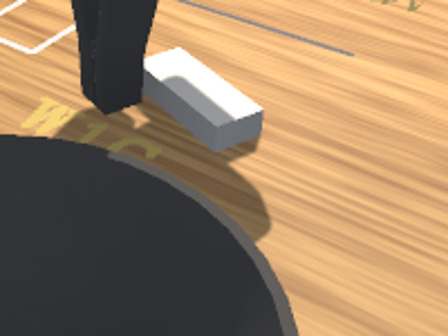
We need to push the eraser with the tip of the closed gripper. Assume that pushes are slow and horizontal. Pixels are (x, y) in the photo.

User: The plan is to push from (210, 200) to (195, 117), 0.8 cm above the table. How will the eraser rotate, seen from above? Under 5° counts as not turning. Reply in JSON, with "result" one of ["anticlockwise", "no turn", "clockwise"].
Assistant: {"result": "anticlockwise"}
